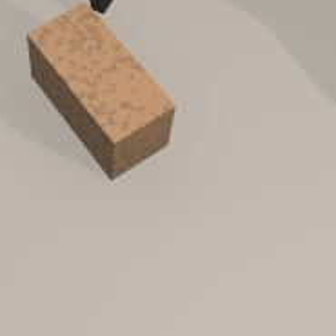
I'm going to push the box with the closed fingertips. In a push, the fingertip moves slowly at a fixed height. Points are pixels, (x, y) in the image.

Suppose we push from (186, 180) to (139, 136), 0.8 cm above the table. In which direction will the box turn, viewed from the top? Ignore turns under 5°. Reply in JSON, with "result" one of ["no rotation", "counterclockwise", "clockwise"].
{"result": "no rotation"}
